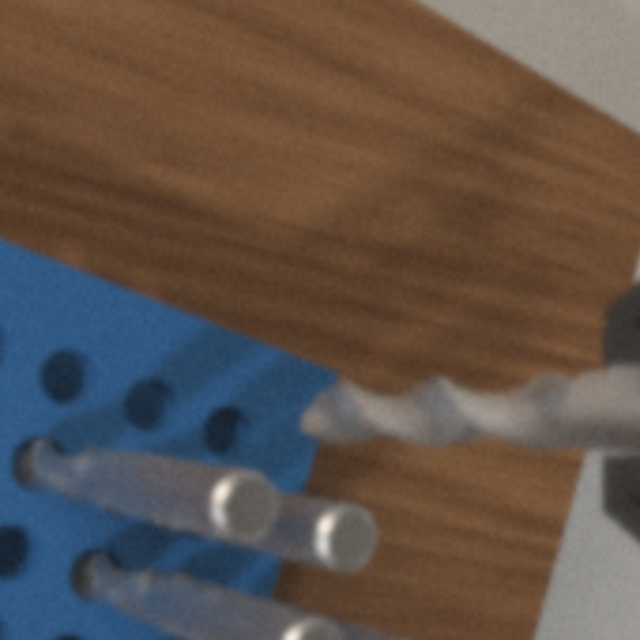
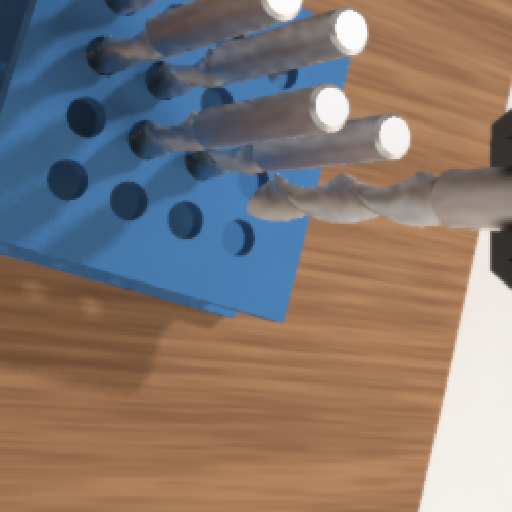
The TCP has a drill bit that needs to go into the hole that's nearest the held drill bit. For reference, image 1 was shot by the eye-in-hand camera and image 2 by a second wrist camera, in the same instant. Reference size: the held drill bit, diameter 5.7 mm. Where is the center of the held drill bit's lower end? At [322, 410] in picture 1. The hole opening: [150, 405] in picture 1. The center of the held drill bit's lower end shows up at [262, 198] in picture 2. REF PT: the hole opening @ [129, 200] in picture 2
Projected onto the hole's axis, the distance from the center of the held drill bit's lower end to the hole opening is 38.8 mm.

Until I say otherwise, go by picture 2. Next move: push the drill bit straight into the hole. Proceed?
Not yet. Tilt the drill bit's back end 2° up in the image, pivoting on its leading end. Shift the drill bit 1.0 mm up in the image. Then push it straight in.
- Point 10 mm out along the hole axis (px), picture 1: [187, 409]
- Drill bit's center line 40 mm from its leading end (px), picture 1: [623, 411]
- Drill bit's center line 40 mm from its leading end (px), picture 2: [475, 198]
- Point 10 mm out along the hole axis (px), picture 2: [158, 198]
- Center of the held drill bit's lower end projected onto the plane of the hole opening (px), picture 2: [128, 207]
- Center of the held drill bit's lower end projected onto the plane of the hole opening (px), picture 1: [151, 396]
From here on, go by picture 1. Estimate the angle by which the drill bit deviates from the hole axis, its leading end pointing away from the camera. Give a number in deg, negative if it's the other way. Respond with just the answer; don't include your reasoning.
-2
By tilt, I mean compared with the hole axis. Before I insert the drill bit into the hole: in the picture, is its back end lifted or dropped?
Lifted
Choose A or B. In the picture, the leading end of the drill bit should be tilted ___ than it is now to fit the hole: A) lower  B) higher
B
